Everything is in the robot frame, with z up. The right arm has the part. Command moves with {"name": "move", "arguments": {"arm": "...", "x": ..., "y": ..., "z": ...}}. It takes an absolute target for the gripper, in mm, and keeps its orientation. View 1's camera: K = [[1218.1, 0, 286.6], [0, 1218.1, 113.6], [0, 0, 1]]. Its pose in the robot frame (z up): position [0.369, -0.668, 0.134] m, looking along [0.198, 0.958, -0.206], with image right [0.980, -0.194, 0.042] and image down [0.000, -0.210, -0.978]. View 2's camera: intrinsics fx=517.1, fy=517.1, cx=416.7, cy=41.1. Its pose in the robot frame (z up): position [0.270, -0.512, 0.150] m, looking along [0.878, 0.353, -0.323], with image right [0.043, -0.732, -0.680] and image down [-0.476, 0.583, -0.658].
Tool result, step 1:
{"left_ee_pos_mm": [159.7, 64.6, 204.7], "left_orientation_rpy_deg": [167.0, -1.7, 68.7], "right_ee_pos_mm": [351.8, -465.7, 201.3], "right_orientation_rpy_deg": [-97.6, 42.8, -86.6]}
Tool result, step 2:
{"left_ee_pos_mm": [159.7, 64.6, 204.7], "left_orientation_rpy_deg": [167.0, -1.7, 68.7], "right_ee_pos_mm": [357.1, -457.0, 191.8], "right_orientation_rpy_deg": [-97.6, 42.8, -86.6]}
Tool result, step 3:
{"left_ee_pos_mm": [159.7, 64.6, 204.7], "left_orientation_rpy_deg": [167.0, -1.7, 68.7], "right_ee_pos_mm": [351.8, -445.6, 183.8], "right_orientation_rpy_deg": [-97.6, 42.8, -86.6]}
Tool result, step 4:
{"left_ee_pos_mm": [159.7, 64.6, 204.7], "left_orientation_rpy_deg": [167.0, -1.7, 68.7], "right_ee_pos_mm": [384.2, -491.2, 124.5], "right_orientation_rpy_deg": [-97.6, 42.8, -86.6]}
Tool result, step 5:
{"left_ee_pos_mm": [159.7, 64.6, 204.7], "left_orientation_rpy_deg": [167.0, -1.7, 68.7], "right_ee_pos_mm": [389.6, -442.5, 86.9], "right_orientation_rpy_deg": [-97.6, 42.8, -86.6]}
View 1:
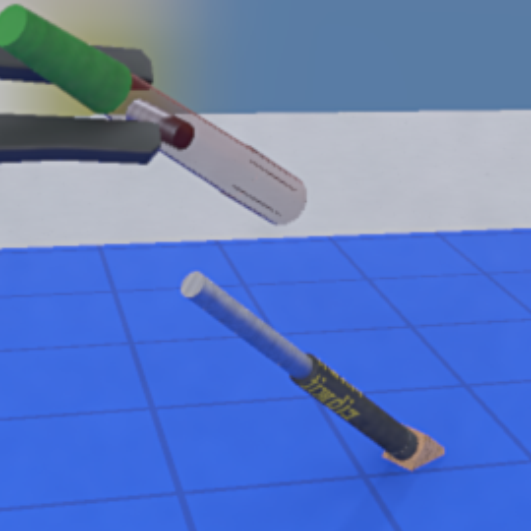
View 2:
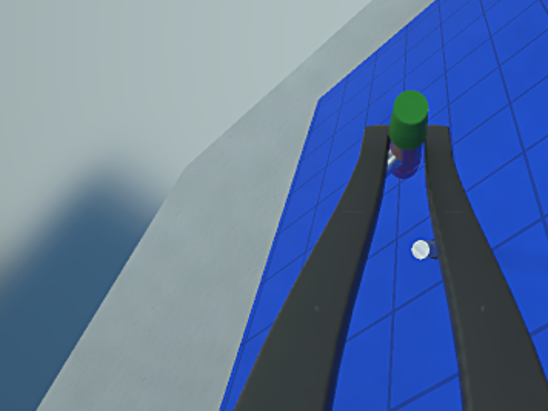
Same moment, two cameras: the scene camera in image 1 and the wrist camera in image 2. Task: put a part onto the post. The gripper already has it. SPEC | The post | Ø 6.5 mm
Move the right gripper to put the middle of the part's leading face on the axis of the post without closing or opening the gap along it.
{"name": "move", "arguments": {"arm": "right", "x": 365.9, "y": -434.2, "z": 68.5}}
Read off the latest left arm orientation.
[167.0, -1.7, 68.7]
